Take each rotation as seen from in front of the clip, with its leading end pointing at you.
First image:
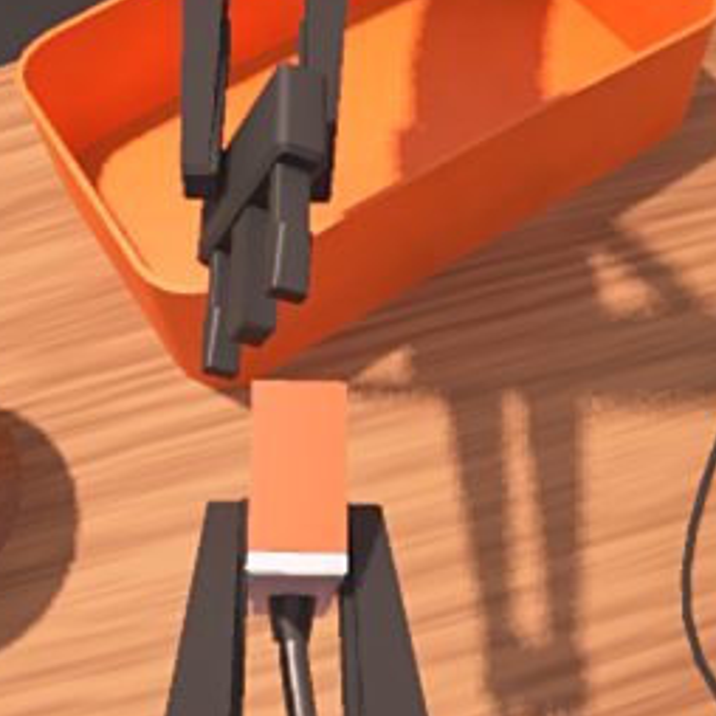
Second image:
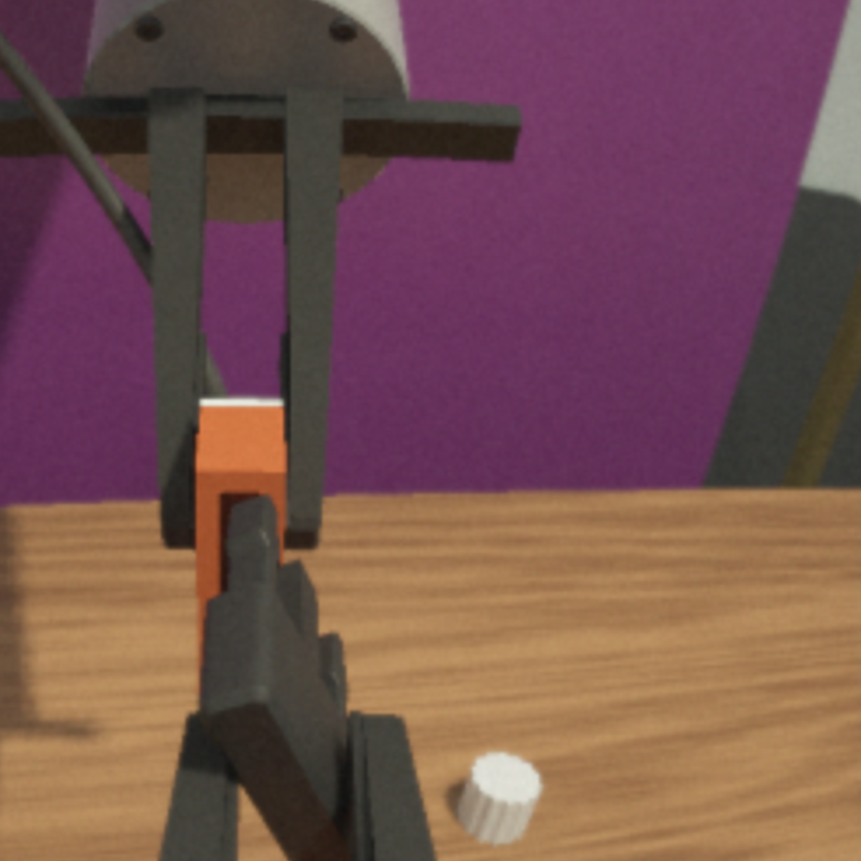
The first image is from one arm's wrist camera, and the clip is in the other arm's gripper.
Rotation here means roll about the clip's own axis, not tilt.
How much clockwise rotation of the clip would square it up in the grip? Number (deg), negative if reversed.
-23
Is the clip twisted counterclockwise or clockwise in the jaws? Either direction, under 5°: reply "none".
clockwise
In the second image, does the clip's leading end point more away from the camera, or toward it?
away
